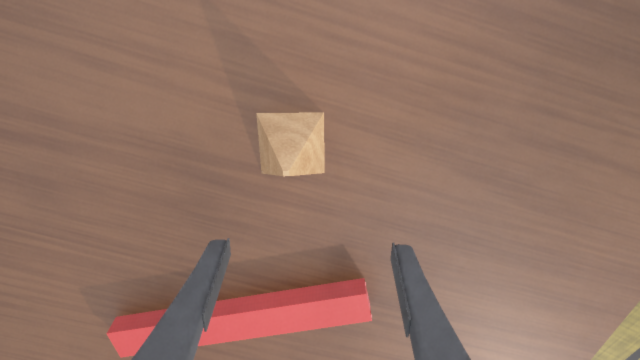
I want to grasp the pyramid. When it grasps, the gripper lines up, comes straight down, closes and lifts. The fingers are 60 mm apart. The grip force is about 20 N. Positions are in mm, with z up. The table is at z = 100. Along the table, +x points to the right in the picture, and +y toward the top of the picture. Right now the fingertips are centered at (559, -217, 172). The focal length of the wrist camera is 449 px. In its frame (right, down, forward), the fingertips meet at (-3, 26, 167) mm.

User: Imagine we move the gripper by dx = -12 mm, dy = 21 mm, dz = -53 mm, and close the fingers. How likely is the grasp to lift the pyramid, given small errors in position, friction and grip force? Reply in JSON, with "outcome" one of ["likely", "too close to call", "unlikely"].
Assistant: {"outcome": "too close to call"}
